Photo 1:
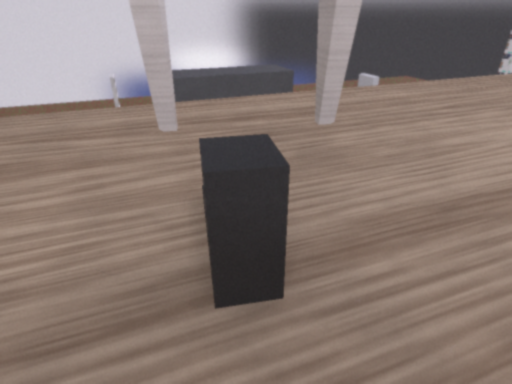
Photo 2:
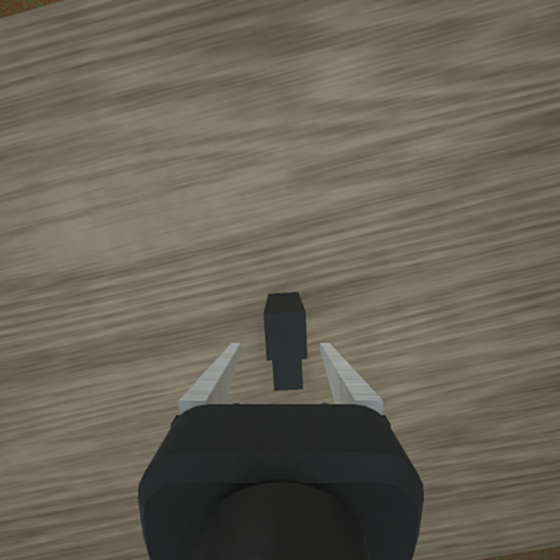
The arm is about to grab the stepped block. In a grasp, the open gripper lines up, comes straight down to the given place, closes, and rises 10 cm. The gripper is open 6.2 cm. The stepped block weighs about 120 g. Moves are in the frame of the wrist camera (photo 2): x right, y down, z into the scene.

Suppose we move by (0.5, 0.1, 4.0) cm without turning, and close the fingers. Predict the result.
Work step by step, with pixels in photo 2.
Open fingertips: (253, 334) and (317, 334)
Their height above the table: 4.4 cm
Way in: clear.
The fingers overlap it by 2.9 cm from their tips.
Width at the pads: 3.5 cm
Once gripped, the pads press on it head-on.
Weight: about 120 g
Center of mass: (285, 329), 0.1 cm horizontally from the middle of where it's gripped
The pads can hold that.
Answer: It's held firmly, and lifts cleanly.

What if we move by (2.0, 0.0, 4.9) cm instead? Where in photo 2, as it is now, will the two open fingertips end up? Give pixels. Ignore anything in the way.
(269, 331) and (330, 331)

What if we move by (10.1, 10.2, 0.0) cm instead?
(370, 475) and (449, 475)
